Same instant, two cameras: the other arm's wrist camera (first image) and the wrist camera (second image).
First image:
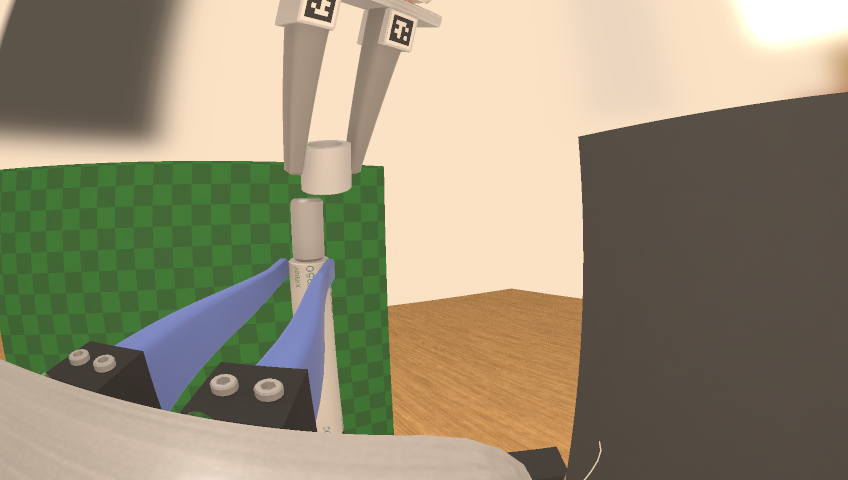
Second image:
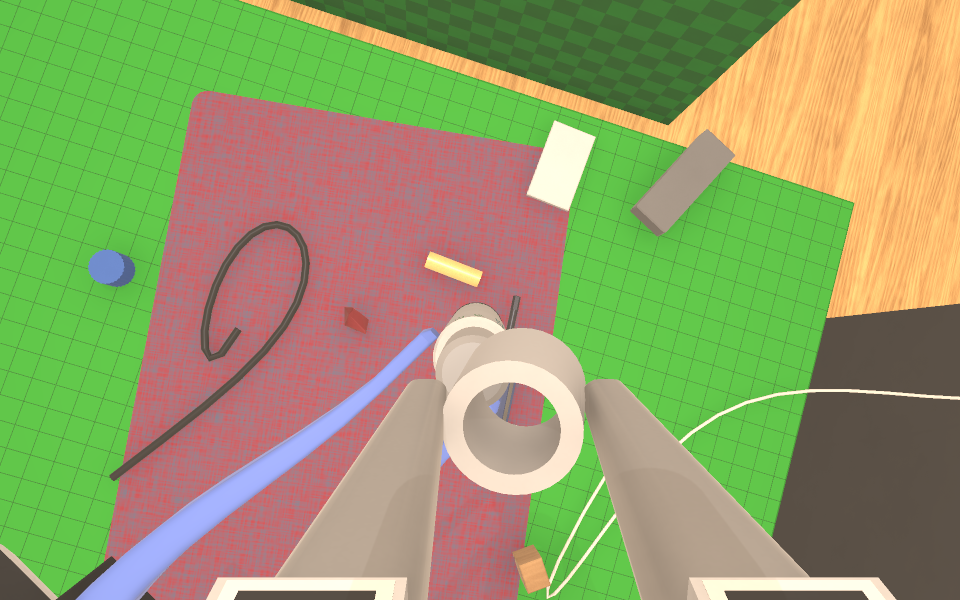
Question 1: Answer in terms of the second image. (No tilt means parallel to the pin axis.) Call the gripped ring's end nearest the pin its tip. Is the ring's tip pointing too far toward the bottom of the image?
No

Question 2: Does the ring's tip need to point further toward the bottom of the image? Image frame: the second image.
Yes

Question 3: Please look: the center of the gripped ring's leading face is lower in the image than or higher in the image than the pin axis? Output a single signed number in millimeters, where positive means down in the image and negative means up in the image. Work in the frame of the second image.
1.9

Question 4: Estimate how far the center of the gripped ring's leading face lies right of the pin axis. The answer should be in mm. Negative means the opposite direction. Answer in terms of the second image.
9.4

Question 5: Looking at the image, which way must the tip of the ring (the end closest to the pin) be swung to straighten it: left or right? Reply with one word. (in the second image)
left

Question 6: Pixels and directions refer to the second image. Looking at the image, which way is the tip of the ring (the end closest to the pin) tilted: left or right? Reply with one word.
right
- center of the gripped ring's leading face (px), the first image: (326, 187)
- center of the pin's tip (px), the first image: (306, 198)
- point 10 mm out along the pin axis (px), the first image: (306, 175)
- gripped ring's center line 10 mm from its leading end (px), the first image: (325, 166)
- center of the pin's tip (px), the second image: (472, 373)
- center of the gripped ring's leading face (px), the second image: (524, 386)
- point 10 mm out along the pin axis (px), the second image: (472, 380)
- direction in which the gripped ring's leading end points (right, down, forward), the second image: [0.16, -0.22, 0.96]
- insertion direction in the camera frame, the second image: [0.00, -0.03, 1.00]
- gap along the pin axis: 4.2 mm
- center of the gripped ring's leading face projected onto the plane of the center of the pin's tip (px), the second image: (522, 383)
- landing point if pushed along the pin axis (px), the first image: (326, 197)
